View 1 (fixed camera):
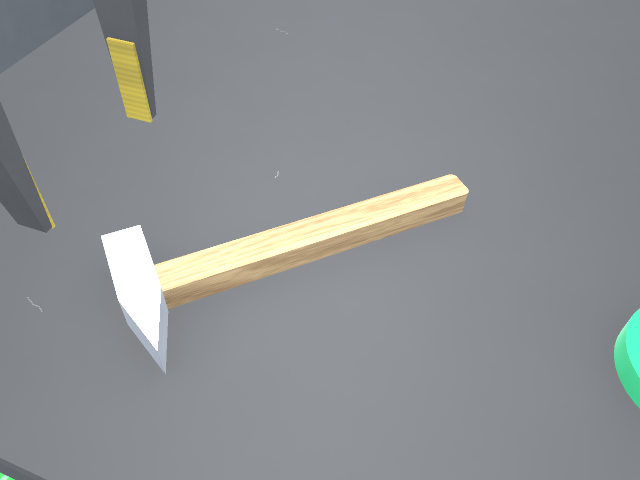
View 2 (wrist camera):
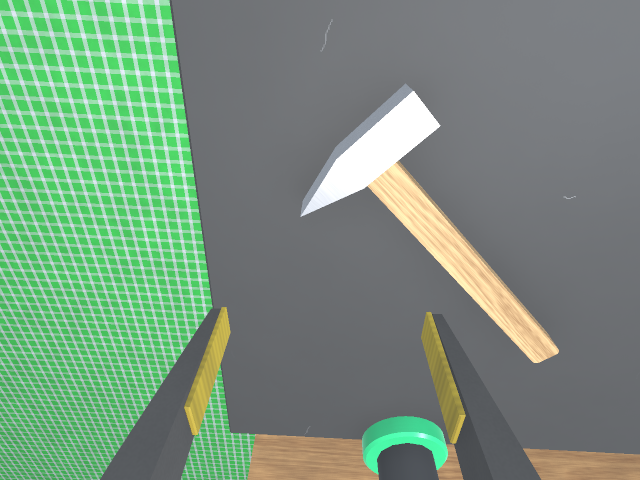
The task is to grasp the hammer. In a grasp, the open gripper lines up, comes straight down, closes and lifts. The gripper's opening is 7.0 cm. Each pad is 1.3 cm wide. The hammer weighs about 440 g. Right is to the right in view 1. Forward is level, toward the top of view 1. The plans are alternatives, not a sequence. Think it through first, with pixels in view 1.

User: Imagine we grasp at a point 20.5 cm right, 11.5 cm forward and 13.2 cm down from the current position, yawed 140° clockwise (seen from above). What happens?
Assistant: Open fingertips: [440, 175] and [488, 239]
Their height above the table: 0.6 cm
Way in: clear.
The fingers overlap it by 1.3 cm from their tips.
Width at the pads: 2.2 cm
Once gripped, the pads press on it head-on.
Weight: about 440 g
Center of mass: [164, 279], 21.8 cm horizontally from the middle of where it's gripped
That's more twist than the pads can resist.
Answer: It swings in the fingers, since they grip too far from its center of mass.

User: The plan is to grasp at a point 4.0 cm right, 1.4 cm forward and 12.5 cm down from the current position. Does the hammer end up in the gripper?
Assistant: Open fingertips: [196, 358] and [246, 268]
Their height above the table: 1.3 cm
Way in: a finger hits the hammer at [251, 263].
Answer: No

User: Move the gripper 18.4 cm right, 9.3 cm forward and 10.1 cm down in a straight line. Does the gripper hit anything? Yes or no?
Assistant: Path of the gripper's tip: [94, 166] to [447, 195]
Height above the table: 13.8 cm to 3.6 cm
Nothing is in the way.
Answer: No
